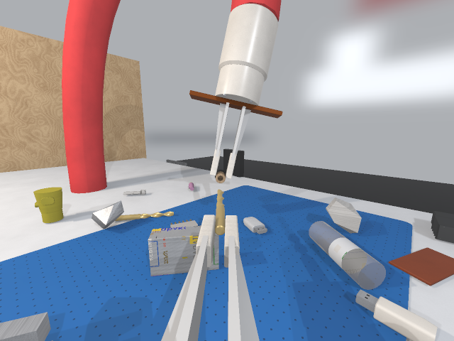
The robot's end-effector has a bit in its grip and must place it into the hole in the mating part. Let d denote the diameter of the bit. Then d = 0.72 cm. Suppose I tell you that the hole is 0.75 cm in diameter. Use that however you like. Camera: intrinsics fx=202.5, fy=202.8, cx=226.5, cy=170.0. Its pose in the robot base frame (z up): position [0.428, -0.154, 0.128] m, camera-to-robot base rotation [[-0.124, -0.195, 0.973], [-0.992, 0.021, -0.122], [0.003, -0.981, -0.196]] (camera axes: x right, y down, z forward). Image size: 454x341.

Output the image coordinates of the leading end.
[220, 191]

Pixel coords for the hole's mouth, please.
[220, 178]

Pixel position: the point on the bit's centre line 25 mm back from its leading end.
[220, 199]

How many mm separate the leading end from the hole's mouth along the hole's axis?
Unclear from nearly end-on: probably 35 to 64 mm. A look from the side would settle it.

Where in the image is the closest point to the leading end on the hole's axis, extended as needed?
[220, 187]

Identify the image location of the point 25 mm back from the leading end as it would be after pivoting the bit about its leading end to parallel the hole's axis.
[220, 197]

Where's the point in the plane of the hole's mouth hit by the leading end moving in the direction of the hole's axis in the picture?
[220, 181]

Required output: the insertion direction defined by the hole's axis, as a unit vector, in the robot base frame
[0.99, -0.09, -0.07]

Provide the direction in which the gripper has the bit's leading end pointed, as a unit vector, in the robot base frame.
[1.00, -0.10, 0.01]

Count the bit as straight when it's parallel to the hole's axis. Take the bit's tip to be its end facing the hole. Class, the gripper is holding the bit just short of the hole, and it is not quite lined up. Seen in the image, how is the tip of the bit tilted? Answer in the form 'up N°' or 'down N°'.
up 5°

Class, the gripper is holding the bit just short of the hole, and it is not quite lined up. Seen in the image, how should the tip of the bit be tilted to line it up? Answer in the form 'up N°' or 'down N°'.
down 5°

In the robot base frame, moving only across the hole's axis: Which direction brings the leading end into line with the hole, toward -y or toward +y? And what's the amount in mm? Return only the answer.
0.2 mm -y

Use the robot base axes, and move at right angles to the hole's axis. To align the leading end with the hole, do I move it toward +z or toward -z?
+z

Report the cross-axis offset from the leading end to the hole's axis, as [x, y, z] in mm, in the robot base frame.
[0.3, -0.2, 4.3]

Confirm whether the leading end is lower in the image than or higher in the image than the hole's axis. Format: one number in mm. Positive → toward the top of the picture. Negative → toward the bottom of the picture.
-4.3

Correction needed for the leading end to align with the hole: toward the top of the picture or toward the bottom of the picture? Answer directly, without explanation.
up
